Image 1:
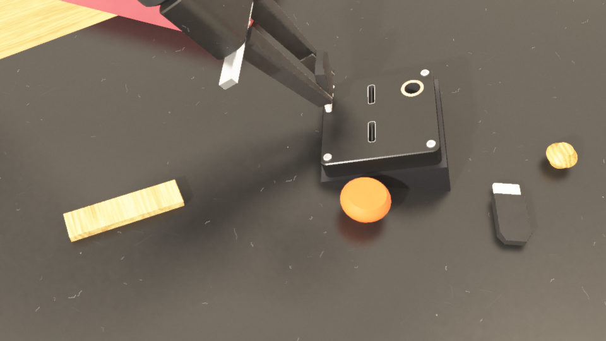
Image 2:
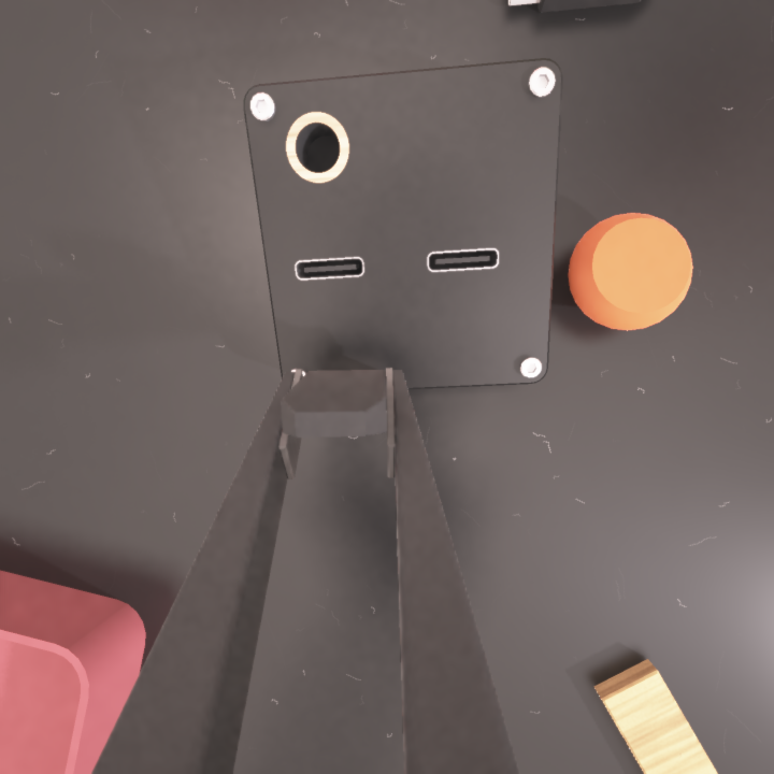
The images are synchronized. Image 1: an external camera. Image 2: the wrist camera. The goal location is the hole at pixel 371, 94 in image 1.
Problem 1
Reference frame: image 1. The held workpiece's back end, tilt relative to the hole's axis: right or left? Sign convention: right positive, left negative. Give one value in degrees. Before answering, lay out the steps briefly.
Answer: Tip at (329, 102)
30 mm back along its center line: (323, 75)
If it were straight, that would be at (319, 73)
The difference has a component of 3.3 px right
At about 1.41 px/mm, that's 3.3 / 1.41 = 2.3 mm
Its back end leans asin(2.3 / 30) = 4° that way, so its tip points left
=> 4

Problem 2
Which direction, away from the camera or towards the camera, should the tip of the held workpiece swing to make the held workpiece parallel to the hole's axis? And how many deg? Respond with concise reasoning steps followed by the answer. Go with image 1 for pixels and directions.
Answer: If it were straight, the held workpiece would be seen about 46° from end-on
It's seen about 42° from end-on
Its back end leans 46 - 42 = 4° towards the camera, so its tip points away from the camera
=> towards, 4 degrees

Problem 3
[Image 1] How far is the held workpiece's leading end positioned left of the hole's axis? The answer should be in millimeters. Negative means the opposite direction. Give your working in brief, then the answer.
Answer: Tip at (329, 102), hole at (371, 94)
Gap along the axis ≈ 0.8 mm
Pushed straight in, it lands at (329, 103)
Its miss has a component of 42.5 px left
Scale that way ≈ 1.36 px/mm
Offset = 42.5 / 1.36 = 31.2 mm
=> 31.2

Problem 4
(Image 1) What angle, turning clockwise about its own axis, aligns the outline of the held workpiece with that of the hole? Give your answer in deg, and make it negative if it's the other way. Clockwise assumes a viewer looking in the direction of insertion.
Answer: -3

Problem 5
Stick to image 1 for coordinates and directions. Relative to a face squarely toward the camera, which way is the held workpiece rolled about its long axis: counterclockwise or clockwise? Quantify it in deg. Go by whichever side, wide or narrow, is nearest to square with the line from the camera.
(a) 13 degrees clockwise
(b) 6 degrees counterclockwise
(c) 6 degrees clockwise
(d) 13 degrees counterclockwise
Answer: a
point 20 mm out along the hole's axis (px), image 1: (366, 74)
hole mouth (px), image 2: (329, 268)
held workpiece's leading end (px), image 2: (350, 376)
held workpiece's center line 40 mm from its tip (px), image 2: (335, 413)
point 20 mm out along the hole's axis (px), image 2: (314, 272)
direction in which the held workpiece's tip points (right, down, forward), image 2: [0.00, -0.21, 0.98]
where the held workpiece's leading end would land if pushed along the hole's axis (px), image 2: (350, 376)
